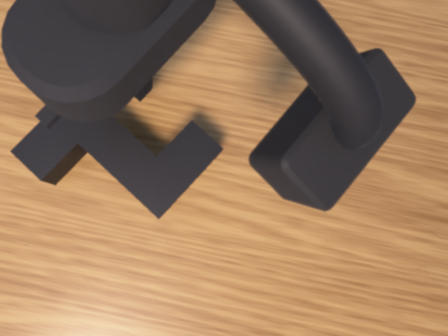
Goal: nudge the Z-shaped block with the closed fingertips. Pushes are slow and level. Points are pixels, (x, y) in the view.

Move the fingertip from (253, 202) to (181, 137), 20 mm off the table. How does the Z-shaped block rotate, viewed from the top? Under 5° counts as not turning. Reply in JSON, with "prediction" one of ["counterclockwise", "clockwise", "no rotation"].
{"prediction": "counterclockwise"}
